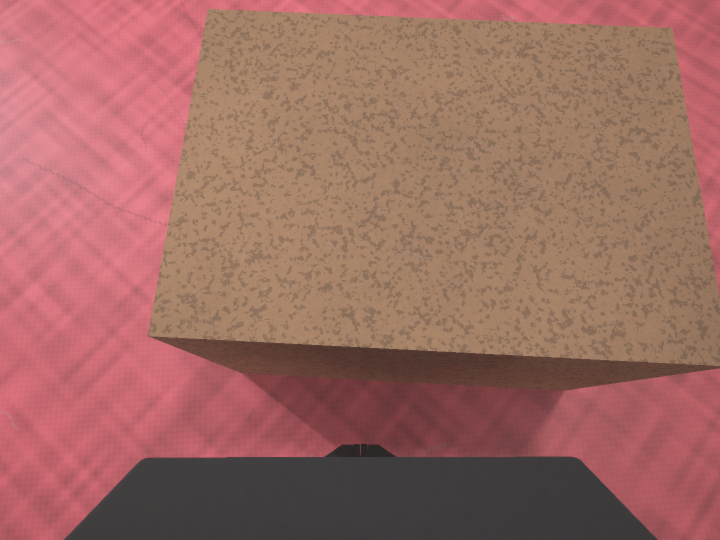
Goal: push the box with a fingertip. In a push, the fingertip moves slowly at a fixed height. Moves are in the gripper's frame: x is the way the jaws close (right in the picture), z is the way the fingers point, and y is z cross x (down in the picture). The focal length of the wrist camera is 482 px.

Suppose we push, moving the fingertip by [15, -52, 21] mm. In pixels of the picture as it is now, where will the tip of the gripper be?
[405, 276]

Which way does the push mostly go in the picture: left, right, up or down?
up

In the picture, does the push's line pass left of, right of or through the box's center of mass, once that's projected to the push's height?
Through it

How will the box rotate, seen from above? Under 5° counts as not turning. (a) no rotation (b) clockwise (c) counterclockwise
a

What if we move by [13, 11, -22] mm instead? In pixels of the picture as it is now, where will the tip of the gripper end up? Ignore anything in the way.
[412, 536]

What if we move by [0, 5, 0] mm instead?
[360, 470]
